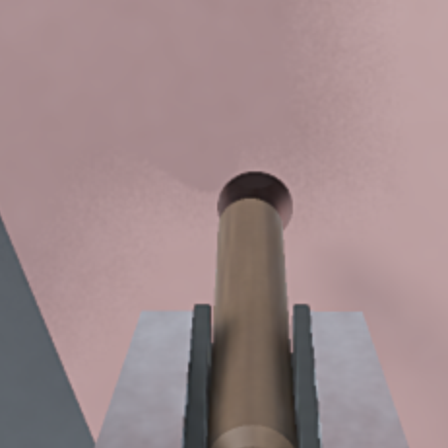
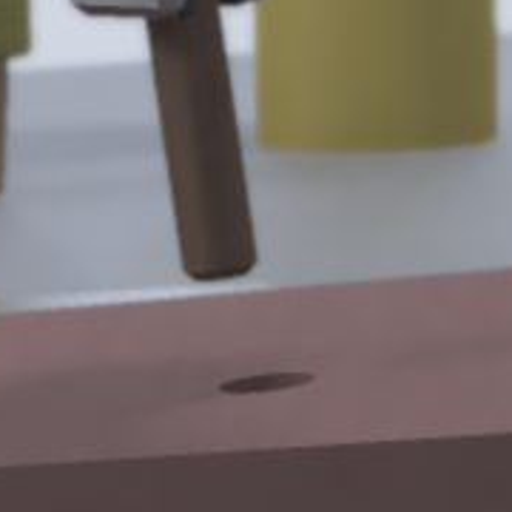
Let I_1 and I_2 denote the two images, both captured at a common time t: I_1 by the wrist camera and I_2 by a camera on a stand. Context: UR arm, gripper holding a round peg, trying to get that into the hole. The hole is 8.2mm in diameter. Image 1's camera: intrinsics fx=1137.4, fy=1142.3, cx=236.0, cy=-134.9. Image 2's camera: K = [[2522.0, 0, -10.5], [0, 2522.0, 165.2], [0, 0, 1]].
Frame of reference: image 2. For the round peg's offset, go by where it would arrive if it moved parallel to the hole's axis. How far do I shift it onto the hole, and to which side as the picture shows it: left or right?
2 mm to the right
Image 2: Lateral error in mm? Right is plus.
-2 mm
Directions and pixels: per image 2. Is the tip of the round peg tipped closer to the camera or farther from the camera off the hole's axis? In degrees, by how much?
closer, 1 degree
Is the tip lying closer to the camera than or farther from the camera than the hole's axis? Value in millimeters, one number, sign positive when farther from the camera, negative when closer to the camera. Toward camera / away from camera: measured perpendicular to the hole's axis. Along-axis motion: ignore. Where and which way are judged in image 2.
1
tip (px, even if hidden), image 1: (250, 225)
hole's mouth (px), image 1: (255, 206)
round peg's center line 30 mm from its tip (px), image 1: (251, 415)
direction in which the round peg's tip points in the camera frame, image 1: [0.01, -0.15, 0.99]
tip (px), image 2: (221, 276)
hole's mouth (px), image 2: (266, 382)
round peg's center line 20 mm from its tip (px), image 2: (186, 40)
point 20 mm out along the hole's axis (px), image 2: (234, 146)
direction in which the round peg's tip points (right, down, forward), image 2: [0.15, 0.99, 0.06]
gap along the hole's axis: 9 mm
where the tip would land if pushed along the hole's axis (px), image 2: (236, 384)
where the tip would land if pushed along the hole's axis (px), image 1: (250, 183)
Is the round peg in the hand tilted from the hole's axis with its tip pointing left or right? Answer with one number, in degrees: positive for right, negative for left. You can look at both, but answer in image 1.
0
